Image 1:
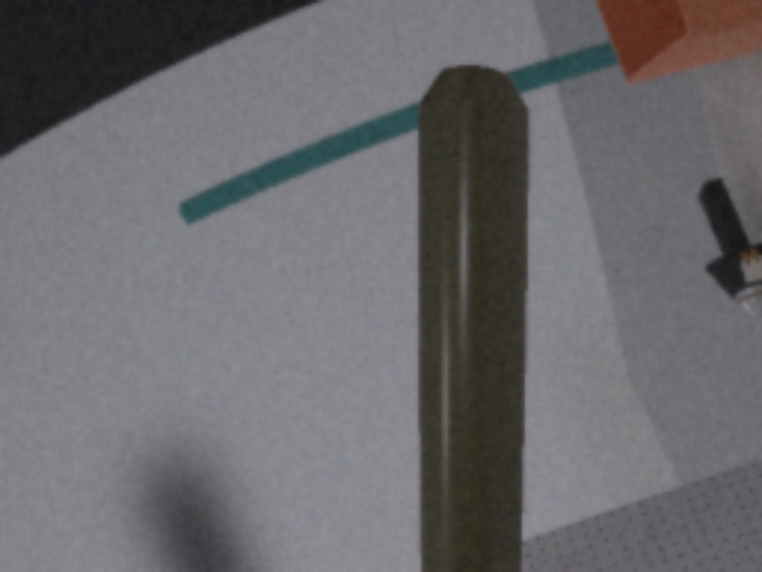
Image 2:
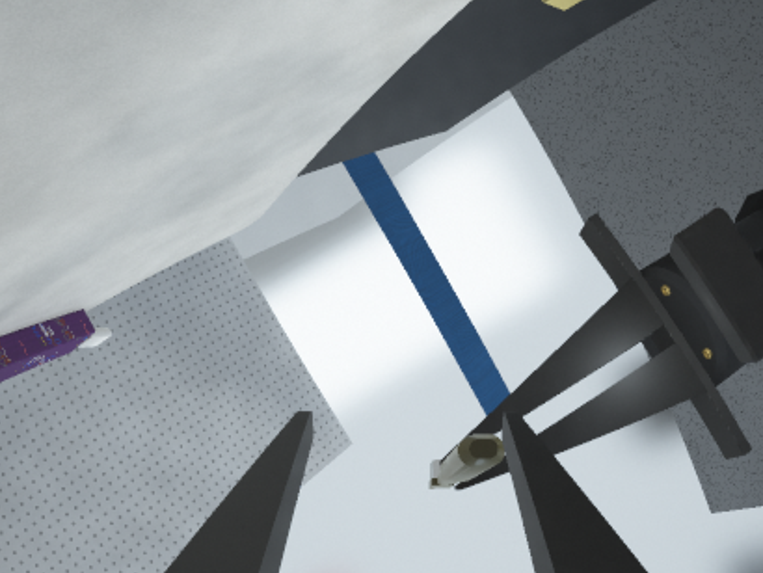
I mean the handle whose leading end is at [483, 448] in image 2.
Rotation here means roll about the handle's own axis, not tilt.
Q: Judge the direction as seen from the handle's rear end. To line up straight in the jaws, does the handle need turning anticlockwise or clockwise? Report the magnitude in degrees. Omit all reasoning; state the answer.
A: clockwise, 29 degrees

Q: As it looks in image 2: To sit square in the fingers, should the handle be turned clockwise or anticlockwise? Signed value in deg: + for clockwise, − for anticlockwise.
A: -29

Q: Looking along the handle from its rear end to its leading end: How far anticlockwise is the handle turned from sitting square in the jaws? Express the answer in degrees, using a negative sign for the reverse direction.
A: 29

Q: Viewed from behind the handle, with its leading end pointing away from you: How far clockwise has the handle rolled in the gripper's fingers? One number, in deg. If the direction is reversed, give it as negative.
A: -29
